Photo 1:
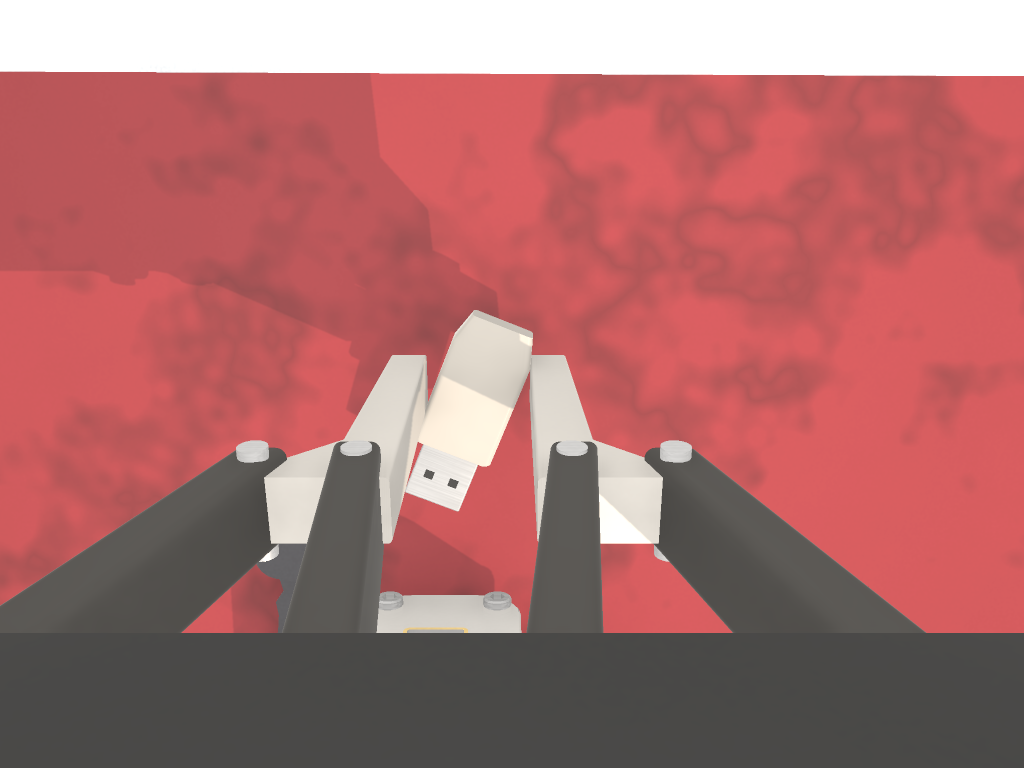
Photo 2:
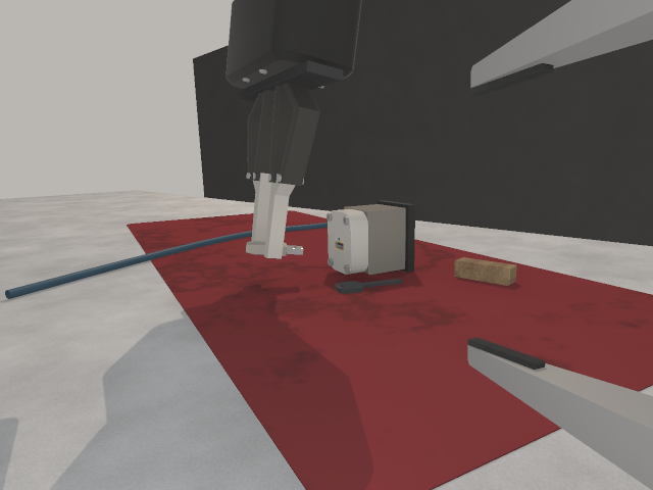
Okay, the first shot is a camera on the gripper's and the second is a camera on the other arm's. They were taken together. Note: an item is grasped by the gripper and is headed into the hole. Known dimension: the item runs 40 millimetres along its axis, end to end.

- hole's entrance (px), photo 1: (435, 634)
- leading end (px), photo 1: (432, 498)
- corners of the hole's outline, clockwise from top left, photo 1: (407, 629), (464, 629), (463, 640), (404, 640)
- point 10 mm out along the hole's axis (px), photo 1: (434, 591)
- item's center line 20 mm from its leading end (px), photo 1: (466, 414)
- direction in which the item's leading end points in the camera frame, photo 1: [-0.37, 0.89, 0.27]
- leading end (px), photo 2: (302, 250)
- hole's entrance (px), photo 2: (339, 245)
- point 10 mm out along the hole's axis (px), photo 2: (327, 247)
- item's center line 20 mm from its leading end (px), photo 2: (275, 248)
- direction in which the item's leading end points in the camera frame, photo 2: [0.99, 0.06, 0.14]
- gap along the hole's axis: 31 mm
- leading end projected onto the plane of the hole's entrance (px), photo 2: (339, 245)
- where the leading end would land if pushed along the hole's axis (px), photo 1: (435, 634)

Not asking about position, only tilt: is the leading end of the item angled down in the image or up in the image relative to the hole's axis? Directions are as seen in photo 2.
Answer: down

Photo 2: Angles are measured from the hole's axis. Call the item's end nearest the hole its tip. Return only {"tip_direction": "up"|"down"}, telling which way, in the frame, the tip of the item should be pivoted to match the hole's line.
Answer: {"tip_direction": "up"}

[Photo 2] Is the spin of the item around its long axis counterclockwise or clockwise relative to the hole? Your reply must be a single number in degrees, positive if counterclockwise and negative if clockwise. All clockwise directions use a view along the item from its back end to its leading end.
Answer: 0.0

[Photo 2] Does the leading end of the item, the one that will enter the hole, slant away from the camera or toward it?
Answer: toward

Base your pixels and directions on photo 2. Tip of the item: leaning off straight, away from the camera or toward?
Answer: Toward

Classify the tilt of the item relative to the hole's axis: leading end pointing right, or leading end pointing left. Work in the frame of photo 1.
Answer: left

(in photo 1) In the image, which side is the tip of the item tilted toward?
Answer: Left
